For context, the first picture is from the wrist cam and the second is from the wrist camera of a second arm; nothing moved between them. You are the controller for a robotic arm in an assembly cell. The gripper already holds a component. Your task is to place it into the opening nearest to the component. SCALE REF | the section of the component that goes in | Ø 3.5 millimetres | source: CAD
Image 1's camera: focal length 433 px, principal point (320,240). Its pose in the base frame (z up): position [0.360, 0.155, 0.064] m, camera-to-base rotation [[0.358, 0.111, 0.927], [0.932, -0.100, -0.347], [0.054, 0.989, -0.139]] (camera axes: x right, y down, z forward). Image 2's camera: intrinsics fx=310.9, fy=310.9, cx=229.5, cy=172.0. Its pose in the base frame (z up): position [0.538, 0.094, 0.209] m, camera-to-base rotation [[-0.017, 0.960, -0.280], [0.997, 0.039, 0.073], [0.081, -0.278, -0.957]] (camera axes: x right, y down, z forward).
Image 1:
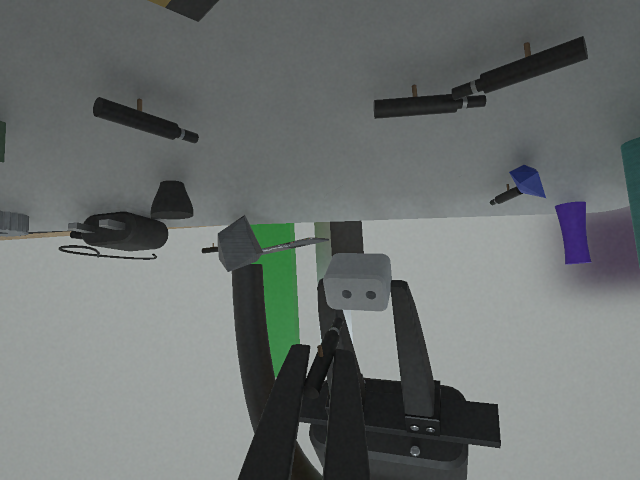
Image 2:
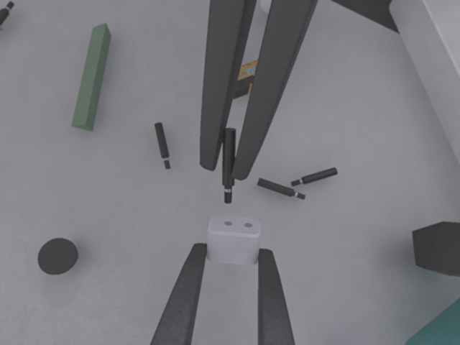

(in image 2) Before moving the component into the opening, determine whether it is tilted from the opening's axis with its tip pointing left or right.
Right
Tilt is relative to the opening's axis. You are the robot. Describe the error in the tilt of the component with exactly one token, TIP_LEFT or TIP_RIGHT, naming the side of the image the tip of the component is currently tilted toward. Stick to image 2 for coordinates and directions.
TIP_RIGHT
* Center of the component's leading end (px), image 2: (227,202)
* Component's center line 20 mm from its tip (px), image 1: (322,360)
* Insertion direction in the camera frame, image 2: [-0.06, 0.93, 0.35]
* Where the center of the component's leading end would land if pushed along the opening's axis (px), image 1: (345,299)
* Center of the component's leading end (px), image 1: (338,320)
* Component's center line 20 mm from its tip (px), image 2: (228,159)
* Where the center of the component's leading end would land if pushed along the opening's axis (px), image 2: (226,226)
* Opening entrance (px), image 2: (228,223)
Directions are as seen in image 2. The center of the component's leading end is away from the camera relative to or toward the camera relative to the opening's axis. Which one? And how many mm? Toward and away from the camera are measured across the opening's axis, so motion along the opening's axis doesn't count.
2.7 mm toward
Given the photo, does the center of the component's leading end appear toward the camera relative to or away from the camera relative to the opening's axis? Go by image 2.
Toward
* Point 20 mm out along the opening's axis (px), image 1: (335,329)
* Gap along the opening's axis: 12.4 mm
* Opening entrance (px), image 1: (346,294)
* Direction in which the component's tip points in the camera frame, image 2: [-0.02, 0.94, 0.34]
